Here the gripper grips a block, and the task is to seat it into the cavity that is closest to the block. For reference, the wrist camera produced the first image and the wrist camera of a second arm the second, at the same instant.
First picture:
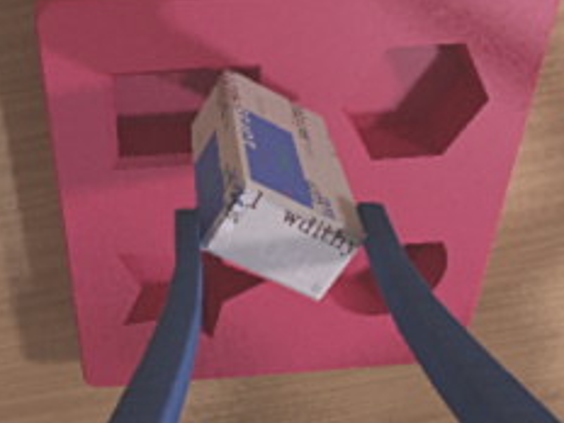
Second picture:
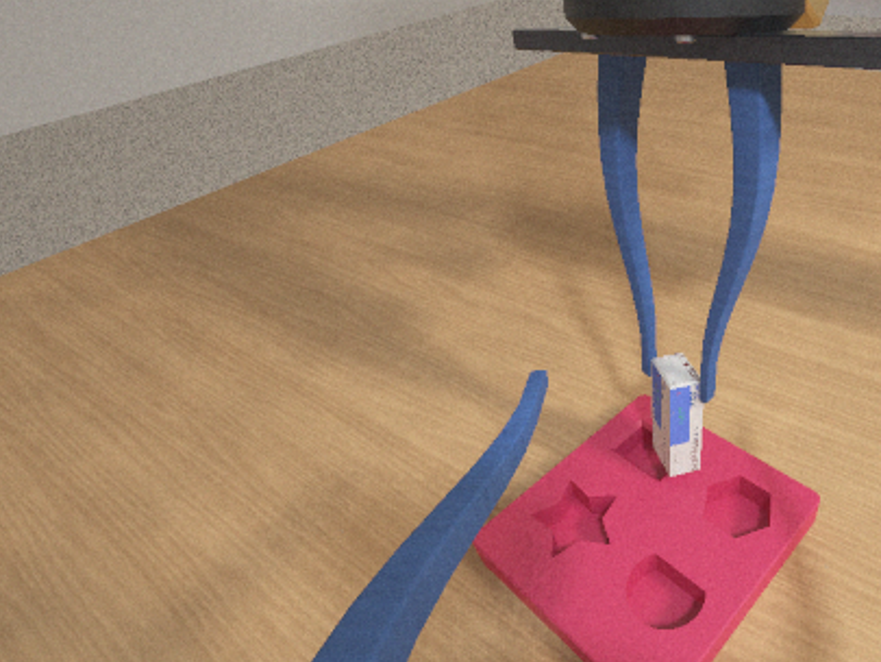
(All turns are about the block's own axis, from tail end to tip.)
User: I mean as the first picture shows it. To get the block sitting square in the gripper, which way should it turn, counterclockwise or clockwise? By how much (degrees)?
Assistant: counterclockwise, 30°
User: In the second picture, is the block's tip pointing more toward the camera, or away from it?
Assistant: away
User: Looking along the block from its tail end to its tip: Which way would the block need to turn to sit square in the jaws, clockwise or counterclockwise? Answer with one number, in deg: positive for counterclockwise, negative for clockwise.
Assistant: 30
